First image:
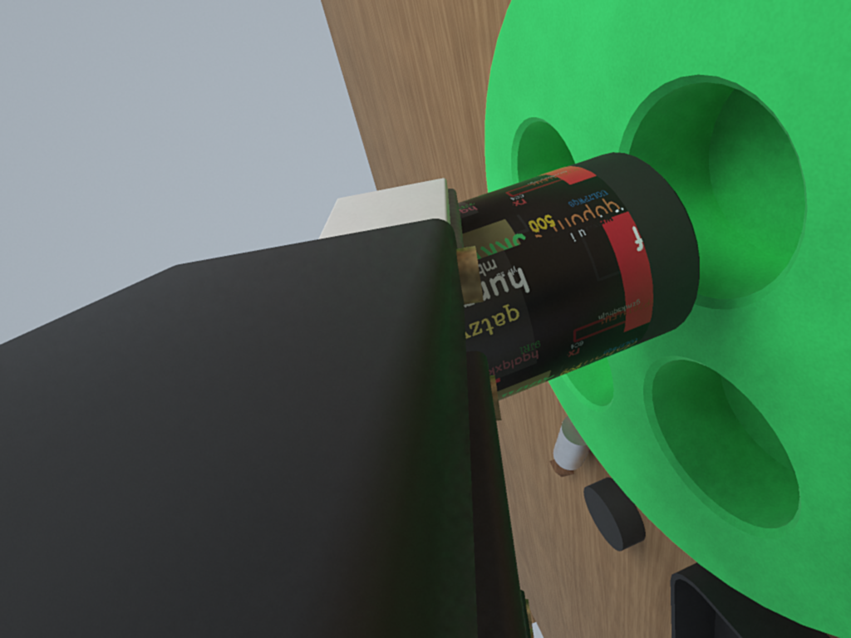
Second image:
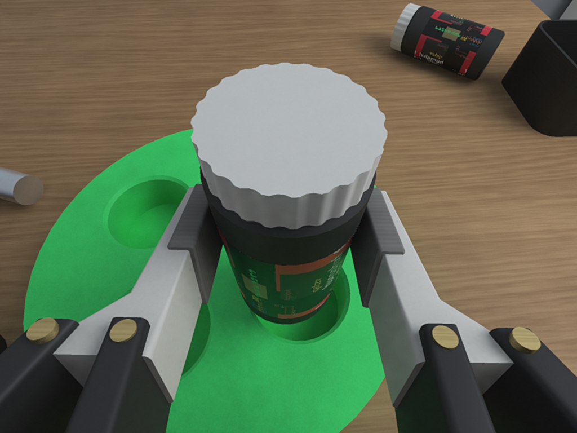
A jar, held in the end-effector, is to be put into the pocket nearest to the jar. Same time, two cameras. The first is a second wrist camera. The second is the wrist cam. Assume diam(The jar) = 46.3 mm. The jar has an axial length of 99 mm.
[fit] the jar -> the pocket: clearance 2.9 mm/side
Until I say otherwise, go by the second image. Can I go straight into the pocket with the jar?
Not yet. Shift the jar 7 mm to the right. Then guide it straight in.

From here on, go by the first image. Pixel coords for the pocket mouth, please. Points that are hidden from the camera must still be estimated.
[689, 201]

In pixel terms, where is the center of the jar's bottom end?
[632, 244]

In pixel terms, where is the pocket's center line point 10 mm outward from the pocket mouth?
[654, 214]

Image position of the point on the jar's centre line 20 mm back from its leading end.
[560, 271]

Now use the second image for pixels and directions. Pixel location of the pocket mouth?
[298, 289]

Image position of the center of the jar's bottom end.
[285, 277]

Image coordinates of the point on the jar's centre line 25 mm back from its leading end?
[286, 256]

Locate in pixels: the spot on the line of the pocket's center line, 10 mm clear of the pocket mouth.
[299, 282]

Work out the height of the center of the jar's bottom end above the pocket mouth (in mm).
15 mm

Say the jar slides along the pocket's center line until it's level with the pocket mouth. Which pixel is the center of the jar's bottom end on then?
[285, 287]

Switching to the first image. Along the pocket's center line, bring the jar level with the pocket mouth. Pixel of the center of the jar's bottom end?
[683, 225]
